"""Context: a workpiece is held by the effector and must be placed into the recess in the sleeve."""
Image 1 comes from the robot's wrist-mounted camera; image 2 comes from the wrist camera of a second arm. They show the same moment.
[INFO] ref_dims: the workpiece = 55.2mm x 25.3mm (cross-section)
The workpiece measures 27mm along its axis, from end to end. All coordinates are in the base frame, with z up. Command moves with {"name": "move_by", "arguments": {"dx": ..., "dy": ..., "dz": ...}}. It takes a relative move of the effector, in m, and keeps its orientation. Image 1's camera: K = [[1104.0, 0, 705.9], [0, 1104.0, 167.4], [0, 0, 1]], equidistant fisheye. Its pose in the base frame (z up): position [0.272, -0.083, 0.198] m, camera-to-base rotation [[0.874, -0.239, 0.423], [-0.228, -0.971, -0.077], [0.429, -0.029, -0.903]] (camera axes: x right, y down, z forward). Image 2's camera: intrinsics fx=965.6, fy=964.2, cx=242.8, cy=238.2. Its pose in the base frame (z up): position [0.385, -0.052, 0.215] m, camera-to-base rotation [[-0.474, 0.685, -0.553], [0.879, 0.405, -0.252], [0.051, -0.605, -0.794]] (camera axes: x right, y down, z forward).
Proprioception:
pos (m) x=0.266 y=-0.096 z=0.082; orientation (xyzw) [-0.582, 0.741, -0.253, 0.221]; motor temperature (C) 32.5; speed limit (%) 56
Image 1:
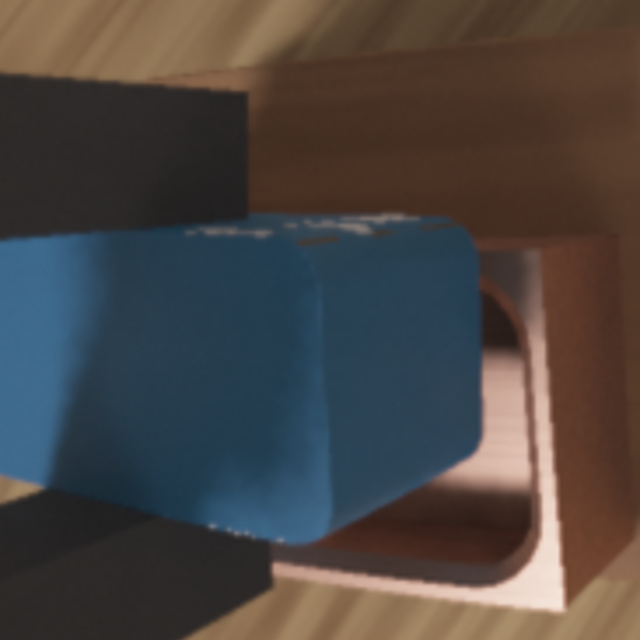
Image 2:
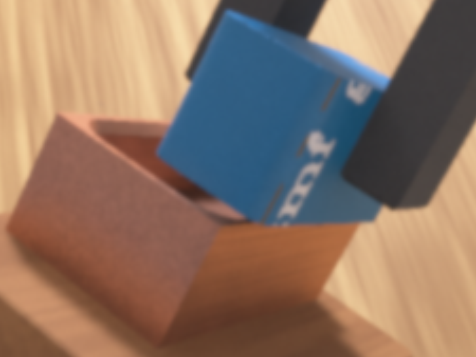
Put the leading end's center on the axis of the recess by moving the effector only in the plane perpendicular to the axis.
{"name": "move_by", "arguments": {"dx": -0.002, "dy": -0.010, "dz": 0.000}}

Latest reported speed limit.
56%
